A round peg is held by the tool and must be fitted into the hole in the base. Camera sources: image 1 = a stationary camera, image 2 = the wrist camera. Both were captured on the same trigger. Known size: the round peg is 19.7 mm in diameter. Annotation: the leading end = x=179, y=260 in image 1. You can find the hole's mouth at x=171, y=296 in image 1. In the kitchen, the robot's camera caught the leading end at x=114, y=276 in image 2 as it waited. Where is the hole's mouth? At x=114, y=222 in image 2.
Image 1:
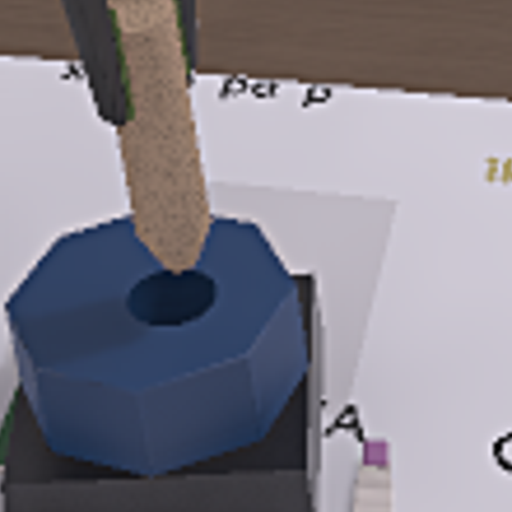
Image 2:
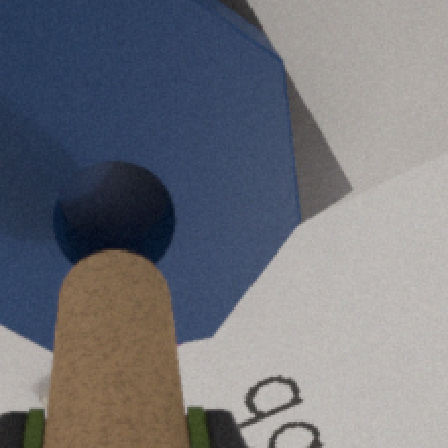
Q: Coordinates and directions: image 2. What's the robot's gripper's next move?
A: Shift the round peg 5.4 mm toward the viewer. Then slide it straight in.
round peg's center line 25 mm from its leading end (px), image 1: x=165, y=181
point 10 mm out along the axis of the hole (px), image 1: x=166, y=266
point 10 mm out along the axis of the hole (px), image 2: x=114, y=241
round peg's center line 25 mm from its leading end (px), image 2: x=115, y=338
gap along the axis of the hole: 13.7 mm
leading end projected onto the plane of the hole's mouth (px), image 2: x=114, y=248
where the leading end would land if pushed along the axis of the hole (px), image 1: x=187, y=303
